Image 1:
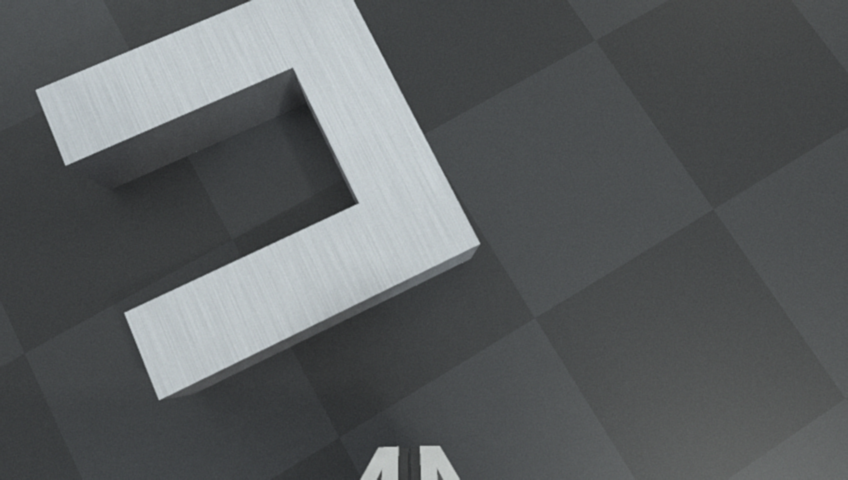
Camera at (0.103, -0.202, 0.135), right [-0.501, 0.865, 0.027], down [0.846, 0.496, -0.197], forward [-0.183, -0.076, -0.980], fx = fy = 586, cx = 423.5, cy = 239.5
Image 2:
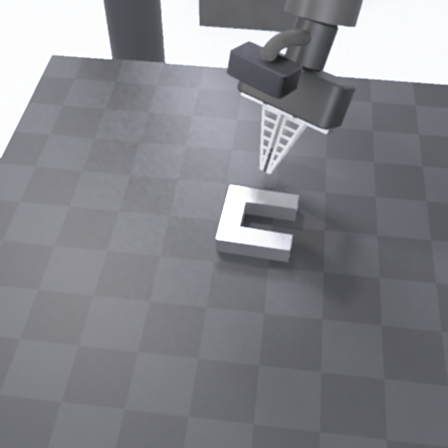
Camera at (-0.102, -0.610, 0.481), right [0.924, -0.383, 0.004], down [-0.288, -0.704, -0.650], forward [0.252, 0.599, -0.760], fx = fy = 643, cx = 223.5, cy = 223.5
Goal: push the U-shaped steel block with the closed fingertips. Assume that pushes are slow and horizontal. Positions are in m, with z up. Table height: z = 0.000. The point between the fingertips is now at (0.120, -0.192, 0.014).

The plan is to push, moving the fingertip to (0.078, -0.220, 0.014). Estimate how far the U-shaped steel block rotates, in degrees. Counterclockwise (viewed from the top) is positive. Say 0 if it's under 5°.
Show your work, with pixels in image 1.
The push goes from (409, 456) to (396, 209).
In image 1, it goes mostly up.
The center of mass is at (285, 169). Projected to the push's height, it's at (280, 162).
The push's line passes right of the center of mass.
Pushing up, right of the center of mass, turns it counterclockwise.
Answer: 13
